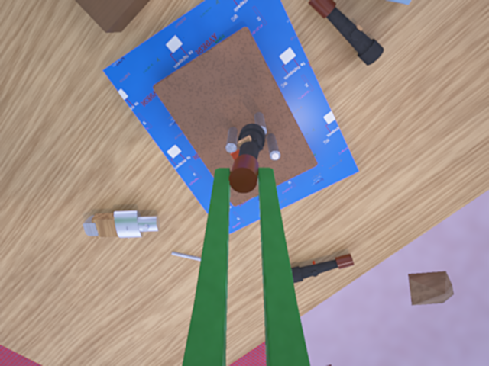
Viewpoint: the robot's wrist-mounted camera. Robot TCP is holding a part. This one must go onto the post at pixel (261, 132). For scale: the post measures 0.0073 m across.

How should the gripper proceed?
Swing the part's back end 5 degrees right, pivoting on its leading end. Move the part 5.8 mm right and 4.8 mm away from the camera. Then slide it straight on.
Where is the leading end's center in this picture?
(252, 135)
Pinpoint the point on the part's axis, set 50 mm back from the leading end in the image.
(245, 168)
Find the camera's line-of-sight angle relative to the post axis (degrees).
17 degrees
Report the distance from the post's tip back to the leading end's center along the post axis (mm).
20.8 mm
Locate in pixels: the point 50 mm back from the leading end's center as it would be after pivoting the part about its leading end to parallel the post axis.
(254, 168)
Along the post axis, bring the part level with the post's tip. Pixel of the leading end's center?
(251, 126)
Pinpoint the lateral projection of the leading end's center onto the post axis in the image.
(263, 142)
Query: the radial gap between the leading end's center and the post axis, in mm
7.6 mm
